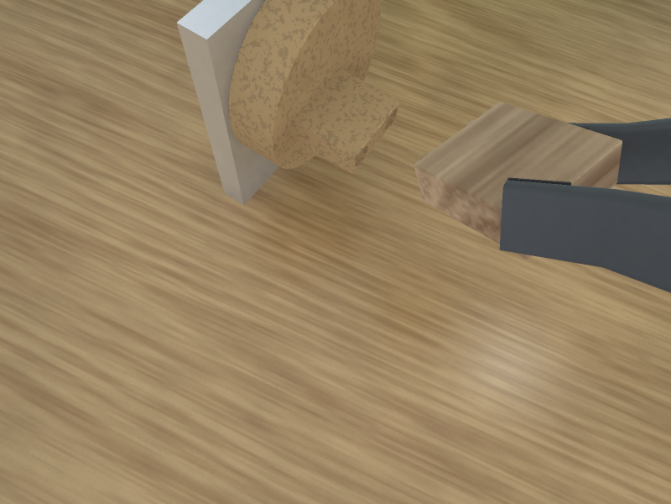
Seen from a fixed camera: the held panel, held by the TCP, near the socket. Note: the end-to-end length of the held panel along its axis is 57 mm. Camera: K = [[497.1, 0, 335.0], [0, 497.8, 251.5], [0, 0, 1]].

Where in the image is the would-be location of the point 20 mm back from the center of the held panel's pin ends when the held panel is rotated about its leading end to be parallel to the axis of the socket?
(492, 169)
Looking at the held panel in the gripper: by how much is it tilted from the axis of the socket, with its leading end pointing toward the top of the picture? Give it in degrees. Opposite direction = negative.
-3
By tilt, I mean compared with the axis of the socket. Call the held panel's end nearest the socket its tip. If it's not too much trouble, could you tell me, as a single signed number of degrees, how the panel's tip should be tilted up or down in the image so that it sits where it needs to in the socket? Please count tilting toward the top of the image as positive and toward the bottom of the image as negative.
+3°
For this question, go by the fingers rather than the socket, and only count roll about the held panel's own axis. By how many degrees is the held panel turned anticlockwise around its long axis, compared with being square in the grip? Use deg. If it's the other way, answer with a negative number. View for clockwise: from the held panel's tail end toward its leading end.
21
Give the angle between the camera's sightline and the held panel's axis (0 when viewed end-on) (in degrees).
51
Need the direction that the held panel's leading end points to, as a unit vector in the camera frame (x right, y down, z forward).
[-0.56, -0.46, 0.69]
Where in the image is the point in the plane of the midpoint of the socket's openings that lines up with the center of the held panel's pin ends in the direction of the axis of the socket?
(389, 113)
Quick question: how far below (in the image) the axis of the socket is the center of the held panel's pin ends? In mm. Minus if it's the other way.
-11.0
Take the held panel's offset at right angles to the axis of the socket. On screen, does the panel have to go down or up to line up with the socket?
Down
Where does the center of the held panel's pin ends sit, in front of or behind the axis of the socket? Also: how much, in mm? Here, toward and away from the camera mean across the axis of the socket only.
0.8 mm in front
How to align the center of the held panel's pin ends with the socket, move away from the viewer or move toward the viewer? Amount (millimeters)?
0.8 mm away
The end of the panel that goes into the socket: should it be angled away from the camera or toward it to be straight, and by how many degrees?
Toward the camera, 33°
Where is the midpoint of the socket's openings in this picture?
(376, 137)
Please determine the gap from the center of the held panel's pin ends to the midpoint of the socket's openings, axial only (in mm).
28.1
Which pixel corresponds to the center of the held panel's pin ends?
(448, 145)
